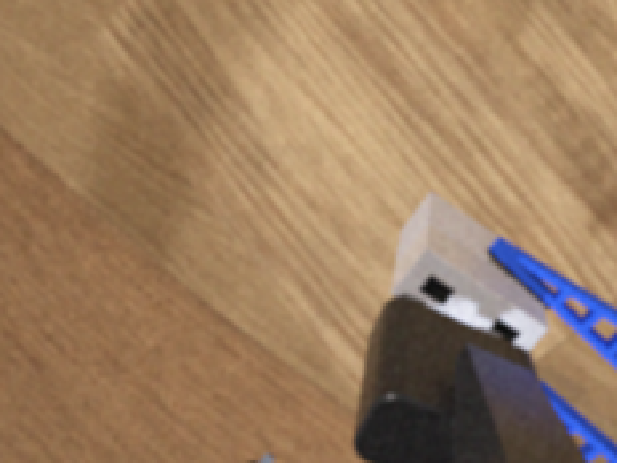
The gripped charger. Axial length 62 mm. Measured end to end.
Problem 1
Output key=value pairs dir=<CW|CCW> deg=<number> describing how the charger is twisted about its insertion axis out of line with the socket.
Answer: dir=CCW deg=9
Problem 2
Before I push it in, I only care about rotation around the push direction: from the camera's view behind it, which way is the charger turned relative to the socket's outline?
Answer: Counterclockwise
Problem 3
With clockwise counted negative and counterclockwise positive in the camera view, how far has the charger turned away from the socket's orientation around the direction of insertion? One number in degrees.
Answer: +9°
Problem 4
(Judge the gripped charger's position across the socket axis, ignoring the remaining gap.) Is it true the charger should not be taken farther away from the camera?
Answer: No
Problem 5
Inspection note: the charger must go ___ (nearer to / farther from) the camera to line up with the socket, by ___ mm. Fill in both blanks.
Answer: Farther from, 1.7 mm
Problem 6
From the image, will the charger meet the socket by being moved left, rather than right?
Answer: No
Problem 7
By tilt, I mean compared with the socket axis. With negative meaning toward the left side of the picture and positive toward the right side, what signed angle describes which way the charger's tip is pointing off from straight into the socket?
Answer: -2°
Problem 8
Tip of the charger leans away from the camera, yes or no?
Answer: Yes
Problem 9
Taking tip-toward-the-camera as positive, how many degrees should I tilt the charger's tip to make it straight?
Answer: 4 degrees
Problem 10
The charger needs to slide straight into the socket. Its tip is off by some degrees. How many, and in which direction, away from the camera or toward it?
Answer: 4 degrees, away from the camera.
